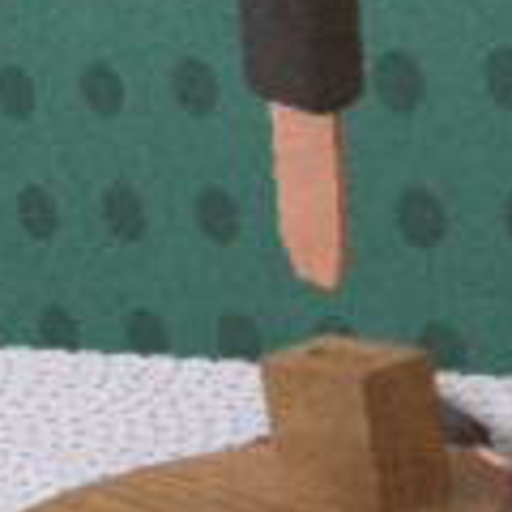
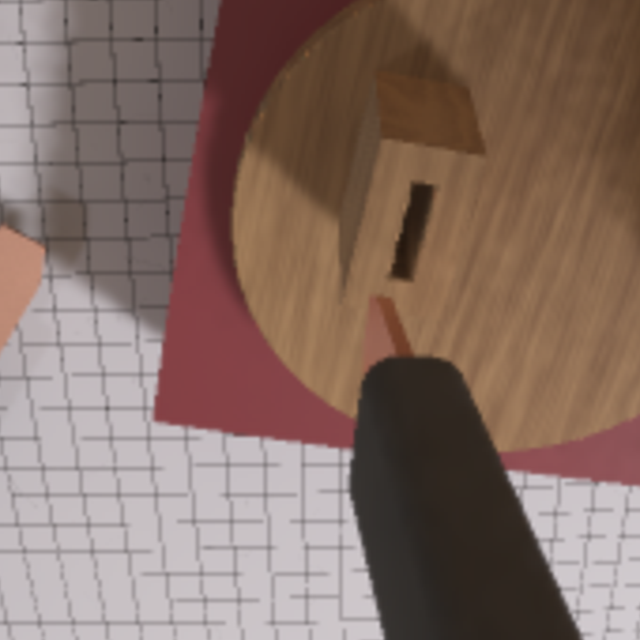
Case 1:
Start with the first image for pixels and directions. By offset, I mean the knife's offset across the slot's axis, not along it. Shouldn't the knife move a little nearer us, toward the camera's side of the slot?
Yes
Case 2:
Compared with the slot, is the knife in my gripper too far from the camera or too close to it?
It's too far from the camera.
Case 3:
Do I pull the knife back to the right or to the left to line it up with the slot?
right
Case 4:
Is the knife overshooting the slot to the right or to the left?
left
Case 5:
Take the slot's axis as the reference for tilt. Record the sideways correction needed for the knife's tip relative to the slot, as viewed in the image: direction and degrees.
Right, 5°
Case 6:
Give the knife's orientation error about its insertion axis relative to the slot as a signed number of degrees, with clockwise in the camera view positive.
-4°
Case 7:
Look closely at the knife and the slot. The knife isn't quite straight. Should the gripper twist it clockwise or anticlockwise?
clockwise
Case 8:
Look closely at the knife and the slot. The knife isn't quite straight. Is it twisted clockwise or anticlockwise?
anticlockwise
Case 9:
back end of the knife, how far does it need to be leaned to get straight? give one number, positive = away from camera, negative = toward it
+11°
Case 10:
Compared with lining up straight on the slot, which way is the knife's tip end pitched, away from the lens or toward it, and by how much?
Away from the lens, 11°
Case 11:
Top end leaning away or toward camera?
toward
